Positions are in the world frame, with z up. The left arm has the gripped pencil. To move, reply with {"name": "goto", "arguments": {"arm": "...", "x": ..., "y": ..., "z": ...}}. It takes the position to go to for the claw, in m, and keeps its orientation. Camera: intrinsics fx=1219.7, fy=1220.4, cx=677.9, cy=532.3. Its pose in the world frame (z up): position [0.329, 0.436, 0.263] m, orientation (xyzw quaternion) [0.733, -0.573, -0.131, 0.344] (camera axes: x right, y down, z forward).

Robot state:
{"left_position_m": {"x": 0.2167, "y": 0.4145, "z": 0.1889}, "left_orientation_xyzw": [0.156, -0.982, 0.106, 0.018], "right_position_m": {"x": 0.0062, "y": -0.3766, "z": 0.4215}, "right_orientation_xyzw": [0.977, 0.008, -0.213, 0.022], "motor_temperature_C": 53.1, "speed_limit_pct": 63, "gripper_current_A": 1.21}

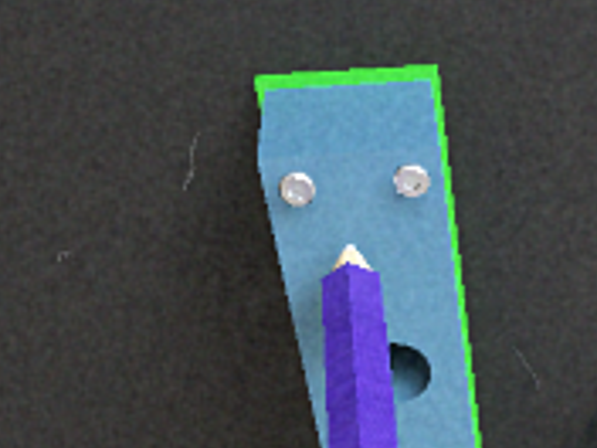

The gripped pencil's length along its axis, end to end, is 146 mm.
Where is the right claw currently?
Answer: {"x": 0.0062, "y": -0.3766, "z": 0.4215}
